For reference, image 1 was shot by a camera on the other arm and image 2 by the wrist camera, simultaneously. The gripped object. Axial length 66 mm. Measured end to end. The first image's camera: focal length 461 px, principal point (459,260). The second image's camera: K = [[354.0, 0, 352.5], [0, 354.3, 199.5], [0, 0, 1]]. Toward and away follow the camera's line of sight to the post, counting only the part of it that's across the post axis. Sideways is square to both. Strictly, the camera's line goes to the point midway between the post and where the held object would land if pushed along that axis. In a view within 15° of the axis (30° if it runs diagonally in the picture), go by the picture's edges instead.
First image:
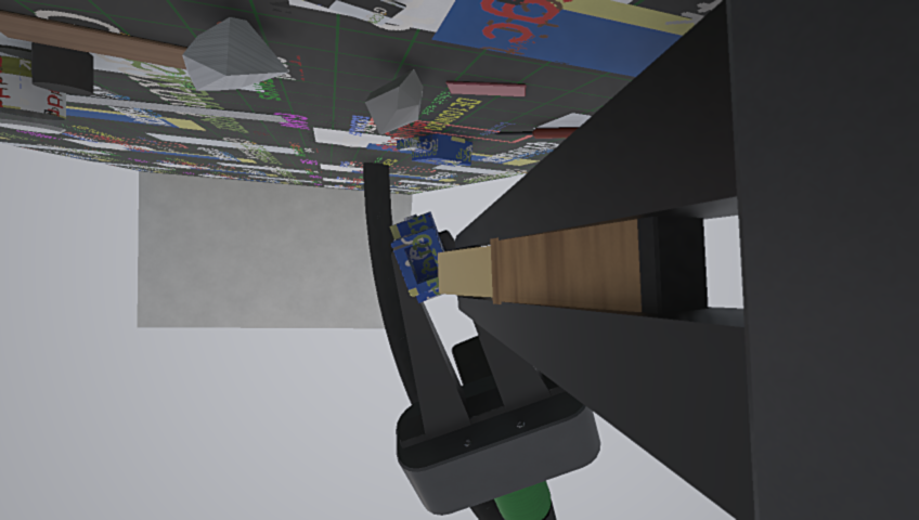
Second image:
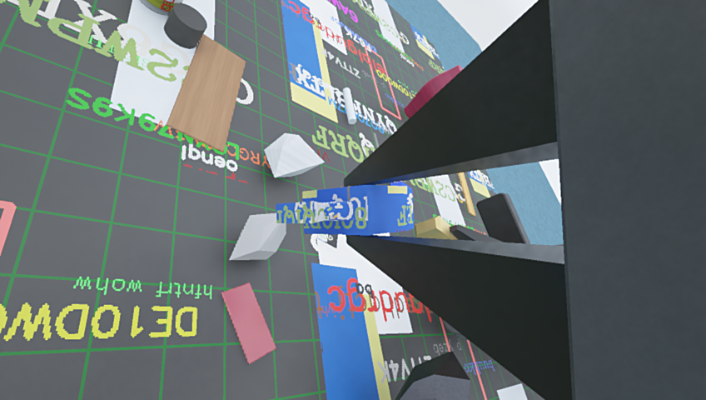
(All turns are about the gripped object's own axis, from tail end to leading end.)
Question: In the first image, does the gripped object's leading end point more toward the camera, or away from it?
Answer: Toward
